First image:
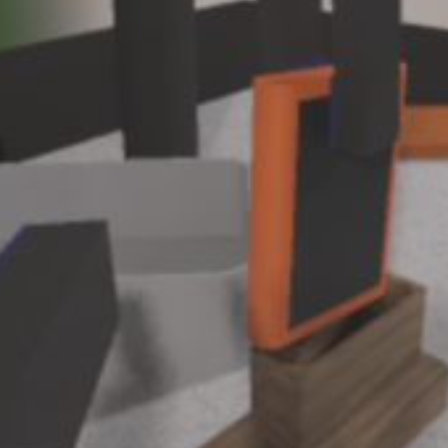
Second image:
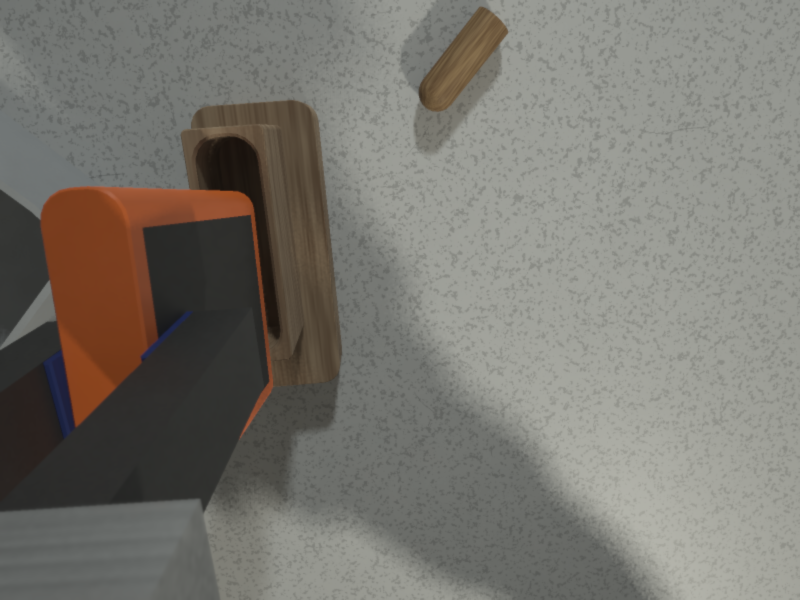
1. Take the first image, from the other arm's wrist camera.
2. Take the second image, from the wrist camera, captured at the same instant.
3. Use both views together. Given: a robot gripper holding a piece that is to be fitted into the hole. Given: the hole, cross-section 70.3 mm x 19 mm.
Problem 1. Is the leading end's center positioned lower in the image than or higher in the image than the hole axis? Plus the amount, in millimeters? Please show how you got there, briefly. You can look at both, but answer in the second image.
Leading end at (240, 299), hole at (239, 251)
Gap along the axis ≈ 7.8 mm
Pushed straight in, it lands at (245, 292)
Its miss has a component of 41.5 px toward the bottom of the picture
Scale that way ≈ 3.05 px/mm
Offset = 41.5 / 3.05 = 13.6 mm
So: 13.6 mm lower
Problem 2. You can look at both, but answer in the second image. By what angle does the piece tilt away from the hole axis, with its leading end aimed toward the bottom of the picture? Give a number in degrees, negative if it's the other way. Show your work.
Leading end at (240, 299)
50 mm back along its center line: (182, 335)
If it were straight, that would be at (193, 357)
The difference has a component of 21.5 px toward the top of the picture
At about 4.13 px/mm, that's 21.5 / 4.13 = 5.2 mm
Its back end leans asin(5.2 / 50) = 6° that way, so its leading end points toward the bottom of the picture
So: 6
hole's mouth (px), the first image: (342, 315)
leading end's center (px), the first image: (319, 312)
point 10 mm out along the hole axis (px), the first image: (343, 291)
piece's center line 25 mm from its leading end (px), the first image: (324, 247)
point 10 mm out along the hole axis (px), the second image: (231, 257)
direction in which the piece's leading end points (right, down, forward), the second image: [0.00, -0.17, 0.99]
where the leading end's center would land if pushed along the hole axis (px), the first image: (319, 331)
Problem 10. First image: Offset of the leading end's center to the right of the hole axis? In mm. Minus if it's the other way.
-8.2
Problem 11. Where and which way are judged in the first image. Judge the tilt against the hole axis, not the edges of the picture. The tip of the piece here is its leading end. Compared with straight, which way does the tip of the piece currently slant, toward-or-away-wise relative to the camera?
Toward the camera
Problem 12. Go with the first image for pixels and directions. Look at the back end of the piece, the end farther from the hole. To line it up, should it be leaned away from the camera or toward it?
Toward it
